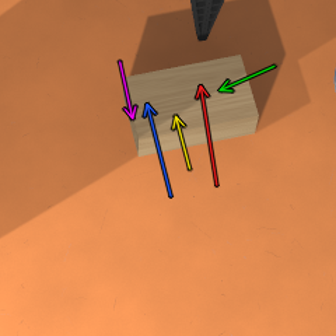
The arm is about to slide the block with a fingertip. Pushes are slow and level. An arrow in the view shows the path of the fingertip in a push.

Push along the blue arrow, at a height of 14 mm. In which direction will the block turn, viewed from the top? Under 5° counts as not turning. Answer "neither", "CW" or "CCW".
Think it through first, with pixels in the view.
The push goes from [170, 196] to [147, 104].
In the view, it goes mostly up.
The center of mass is at [189, 105].
The push's line passes left of the center of mass.
Pushing up, left of the center of mass, turns it clockwise.
Answer: CW
